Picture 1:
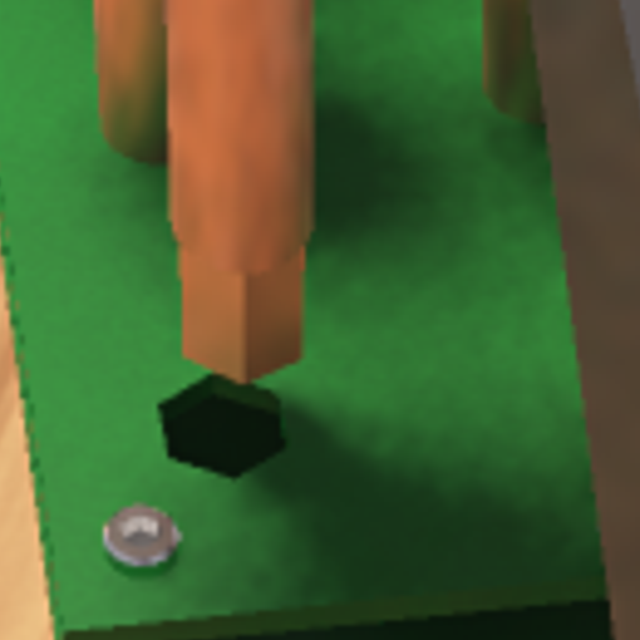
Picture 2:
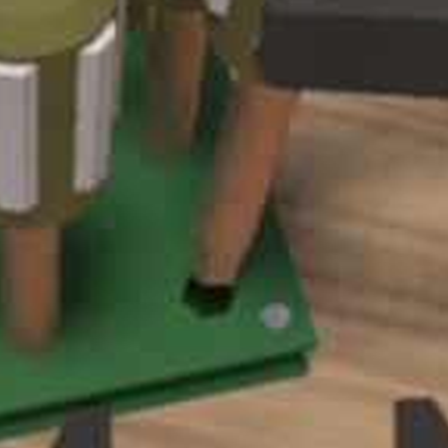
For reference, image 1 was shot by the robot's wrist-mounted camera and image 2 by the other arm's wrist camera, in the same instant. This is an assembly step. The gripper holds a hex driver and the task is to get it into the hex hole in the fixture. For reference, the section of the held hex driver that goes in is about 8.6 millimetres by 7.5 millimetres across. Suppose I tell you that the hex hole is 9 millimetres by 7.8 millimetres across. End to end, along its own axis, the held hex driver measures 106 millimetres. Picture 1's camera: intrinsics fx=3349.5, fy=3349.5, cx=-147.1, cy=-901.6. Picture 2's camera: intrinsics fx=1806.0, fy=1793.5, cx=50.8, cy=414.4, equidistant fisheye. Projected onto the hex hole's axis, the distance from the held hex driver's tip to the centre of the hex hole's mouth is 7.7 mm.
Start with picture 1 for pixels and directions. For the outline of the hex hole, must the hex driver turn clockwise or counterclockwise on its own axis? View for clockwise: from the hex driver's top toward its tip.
Counterclockwise
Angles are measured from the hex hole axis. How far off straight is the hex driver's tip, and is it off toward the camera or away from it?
4°, away from the camera
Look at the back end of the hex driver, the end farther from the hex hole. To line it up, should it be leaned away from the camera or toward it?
Away
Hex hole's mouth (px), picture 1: (223, 424)
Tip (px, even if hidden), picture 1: (242, 336)
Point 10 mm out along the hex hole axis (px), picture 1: (218, 304)
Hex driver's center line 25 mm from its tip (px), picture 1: (239, 33)
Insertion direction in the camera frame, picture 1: [0.08, 0.91, 0.40]
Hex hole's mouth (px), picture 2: (208, 294)
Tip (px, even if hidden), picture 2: (213, 264)
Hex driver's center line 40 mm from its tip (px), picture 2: (256, 123)
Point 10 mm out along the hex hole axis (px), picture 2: (214, 265)
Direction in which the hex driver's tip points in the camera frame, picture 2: [-0.06, 0.40, 0.92]
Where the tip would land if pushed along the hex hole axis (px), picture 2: (209, 286)
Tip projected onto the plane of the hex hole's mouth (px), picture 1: (246, 428)
